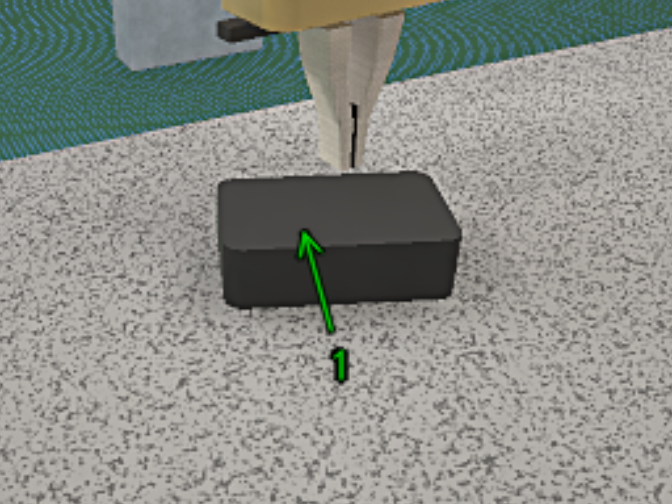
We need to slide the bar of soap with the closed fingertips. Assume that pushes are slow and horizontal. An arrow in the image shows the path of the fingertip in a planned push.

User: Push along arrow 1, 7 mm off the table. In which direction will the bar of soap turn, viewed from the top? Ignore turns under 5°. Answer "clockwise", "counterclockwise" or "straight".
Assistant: clockwise
